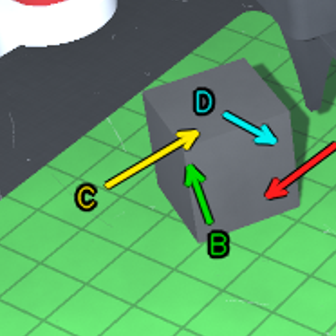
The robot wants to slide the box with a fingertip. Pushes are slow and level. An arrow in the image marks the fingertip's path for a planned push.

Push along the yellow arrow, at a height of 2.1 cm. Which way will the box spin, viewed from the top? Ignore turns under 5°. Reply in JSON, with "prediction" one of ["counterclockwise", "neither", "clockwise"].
{"prediction": "clockwise"}
